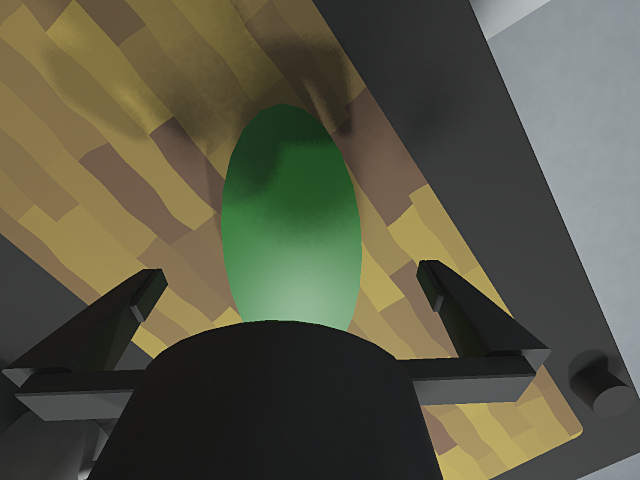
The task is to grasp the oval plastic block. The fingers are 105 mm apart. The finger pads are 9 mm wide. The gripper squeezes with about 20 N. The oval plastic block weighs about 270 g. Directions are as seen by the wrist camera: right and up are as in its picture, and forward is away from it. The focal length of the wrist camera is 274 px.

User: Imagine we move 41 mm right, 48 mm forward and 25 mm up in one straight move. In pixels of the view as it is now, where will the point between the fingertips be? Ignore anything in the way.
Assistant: (369, 220)

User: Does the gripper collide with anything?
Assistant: Yes
